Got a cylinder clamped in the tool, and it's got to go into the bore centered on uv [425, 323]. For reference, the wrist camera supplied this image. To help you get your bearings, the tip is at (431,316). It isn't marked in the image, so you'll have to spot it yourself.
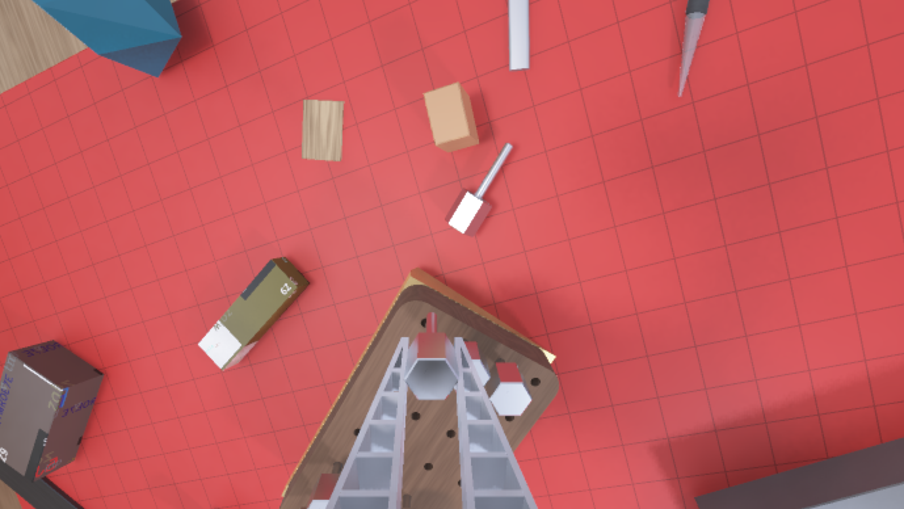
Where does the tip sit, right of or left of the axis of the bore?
right

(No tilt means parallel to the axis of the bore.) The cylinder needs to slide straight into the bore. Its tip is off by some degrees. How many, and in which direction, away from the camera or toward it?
4.0 degrees, toward the camera.

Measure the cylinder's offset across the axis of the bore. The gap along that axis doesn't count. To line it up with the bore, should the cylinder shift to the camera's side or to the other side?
the other side

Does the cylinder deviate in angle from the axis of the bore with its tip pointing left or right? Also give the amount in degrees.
0.1° left

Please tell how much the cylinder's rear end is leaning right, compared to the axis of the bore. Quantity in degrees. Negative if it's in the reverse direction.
0.1

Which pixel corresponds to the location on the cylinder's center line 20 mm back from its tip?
(431,339)

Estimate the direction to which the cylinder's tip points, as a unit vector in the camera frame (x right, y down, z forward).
[0.00, -0.38, 0.92]

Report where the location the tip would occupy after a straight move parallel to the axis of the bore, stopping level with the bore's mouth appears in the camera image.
(431,298)

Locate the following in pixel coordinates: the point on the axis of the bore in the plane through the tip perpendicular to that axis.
(425,343)
